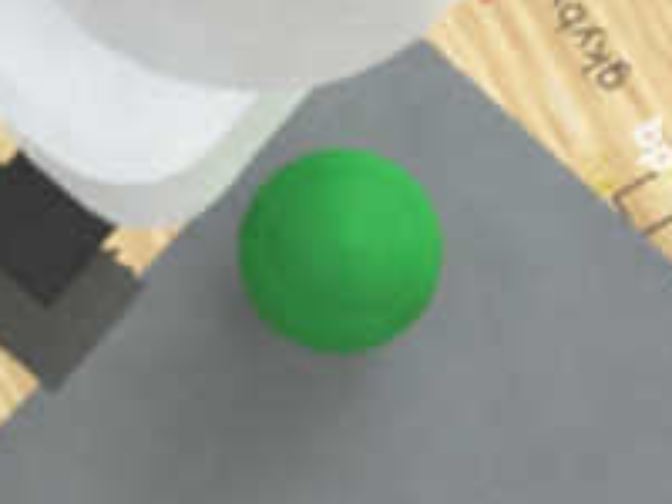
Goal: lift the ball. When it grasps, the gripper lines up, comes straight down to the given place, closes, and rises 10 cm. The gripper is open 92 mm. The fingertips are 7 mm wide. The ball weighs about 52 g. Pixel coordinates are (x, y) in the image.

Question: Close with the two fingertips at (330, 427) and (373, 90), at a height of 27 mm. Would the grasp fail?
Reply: No.
